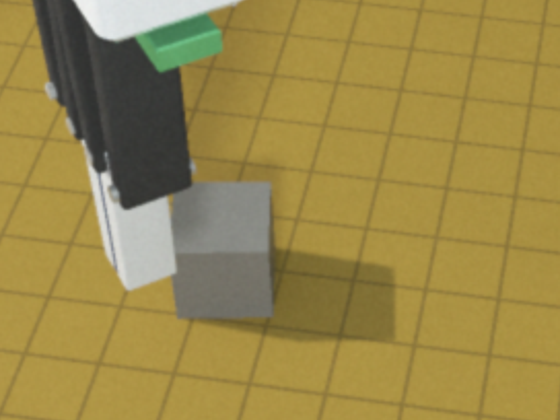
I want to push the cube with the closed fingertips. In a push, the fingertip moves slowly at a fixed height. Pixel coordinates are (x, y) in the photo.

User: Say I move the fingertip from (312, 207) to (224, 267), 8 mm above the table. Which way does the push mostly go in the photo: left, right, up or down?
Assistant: left

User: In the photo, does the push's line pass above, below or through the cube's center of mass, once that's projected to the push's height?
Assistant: Through it

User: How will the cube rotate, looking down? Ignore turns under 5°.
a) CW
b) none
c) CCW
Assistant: b
